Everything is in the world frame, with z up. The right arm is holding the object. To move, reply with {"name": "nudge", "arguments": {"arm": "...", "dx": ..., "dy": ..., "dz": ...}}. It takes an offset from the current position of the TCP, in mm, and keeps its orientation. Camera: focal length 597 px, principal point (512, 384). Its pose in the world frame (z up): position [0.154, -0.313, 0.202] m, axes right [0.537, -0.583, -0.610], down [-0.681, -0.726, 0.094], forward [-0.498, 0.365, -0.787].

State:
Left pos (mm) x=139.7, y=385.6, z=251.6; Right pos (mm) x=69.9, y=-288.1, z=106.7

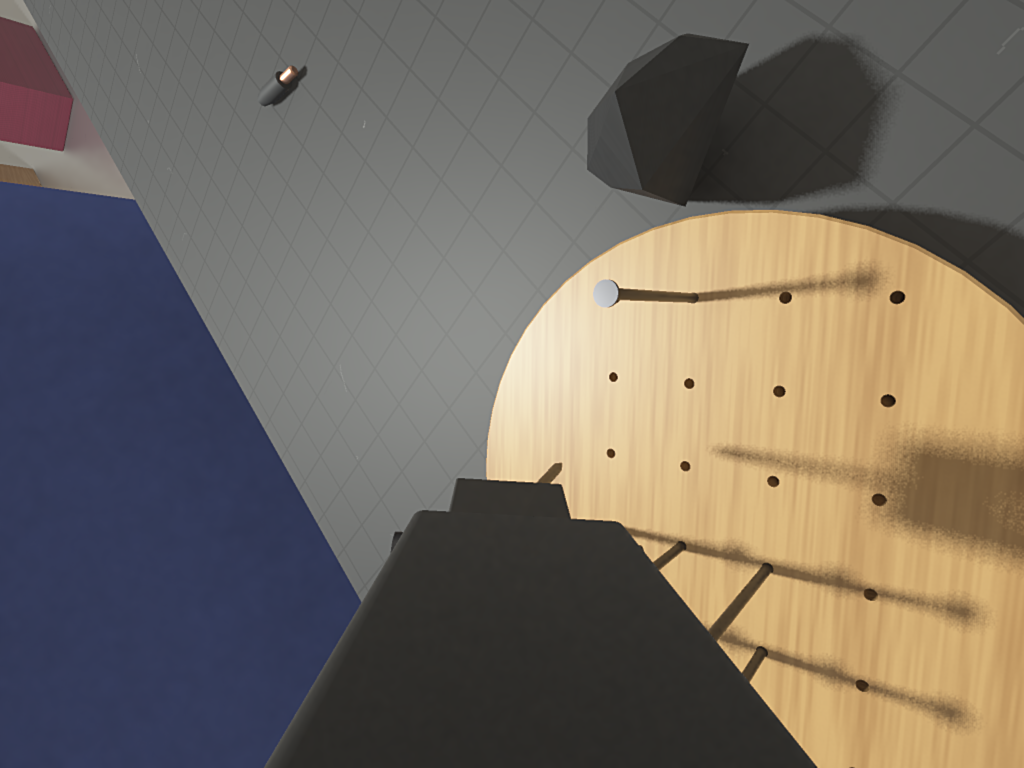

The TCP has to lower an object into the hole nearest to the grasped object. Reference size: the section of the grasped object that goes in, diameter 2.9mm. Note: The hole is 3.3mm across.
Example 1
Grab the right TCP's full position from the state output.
x=69.9, y=-288.1, z=106.7
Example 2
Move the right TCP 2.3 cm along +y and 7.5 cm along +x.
{"name": "nudge", "arguments": {"arm": "right", "dx": 75.0, "dy": 23.0, "dz": 0.0}}
